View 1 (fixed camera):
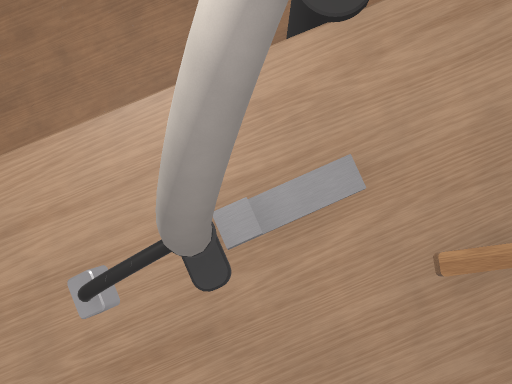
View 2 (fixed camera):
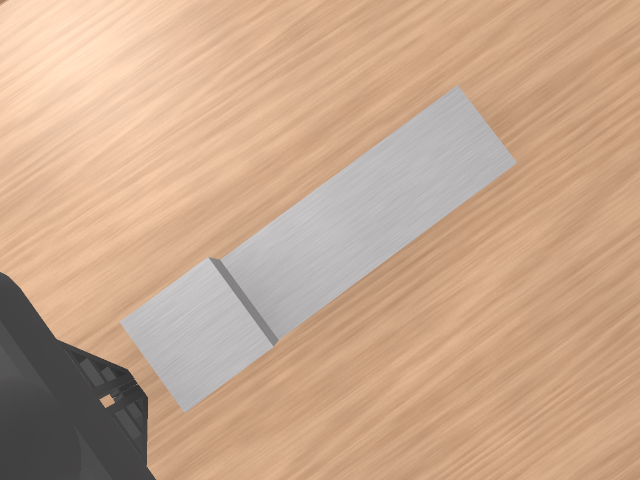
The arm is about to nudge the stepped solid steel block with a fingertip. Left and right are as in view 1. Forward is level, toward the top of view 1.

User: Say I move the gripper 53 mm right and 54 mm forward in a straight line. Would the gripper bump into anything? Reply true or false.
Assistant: true
